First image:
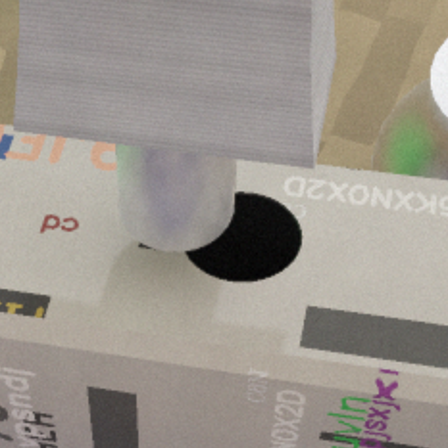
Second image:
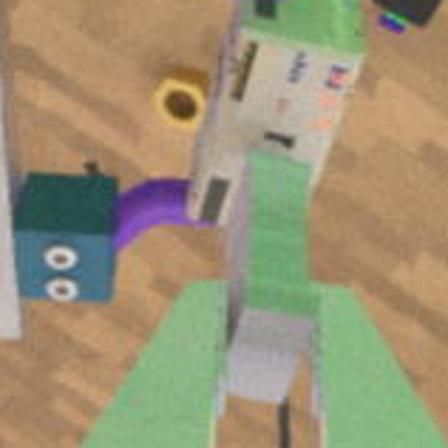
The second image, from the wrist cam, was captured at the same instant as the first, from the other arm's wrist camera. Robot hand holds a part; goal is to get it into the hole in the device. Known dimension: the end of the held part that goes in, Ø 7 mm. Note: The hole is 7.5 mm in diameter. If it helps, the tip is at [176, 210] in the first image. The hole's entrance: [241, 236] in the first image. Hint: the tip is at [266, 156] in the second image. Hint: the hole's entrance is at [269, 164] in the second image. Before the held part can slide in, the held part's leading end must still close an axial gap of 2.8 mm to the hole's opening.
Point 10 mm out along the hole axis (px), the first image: [251, 108]
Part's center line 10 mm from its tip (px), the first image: [177, 74]
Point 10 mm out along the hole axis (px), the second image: [268, 211]
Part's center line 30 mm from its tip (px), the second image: [264, 320]
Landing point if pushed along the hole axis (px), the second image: [266, 143]
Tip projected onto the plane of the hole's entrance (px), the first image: [175, 243]
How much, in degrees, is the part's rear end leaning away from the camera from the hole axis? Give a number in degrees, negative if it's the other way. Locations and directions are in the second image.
0
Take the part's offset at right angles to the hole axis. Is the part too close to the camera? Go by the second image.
Yes.
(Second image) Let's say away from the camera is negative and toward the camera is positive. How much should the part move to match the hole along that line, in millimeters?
-4.2 mm
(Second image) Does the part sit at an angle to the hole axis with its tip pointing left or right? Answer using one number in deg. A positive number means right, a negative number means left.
0
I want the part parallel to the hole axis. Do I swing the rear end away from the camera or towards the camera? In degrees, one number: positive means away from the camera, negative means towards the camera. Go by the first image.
0
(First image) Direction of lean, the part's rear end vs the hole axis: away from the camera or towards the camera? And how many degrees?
0°
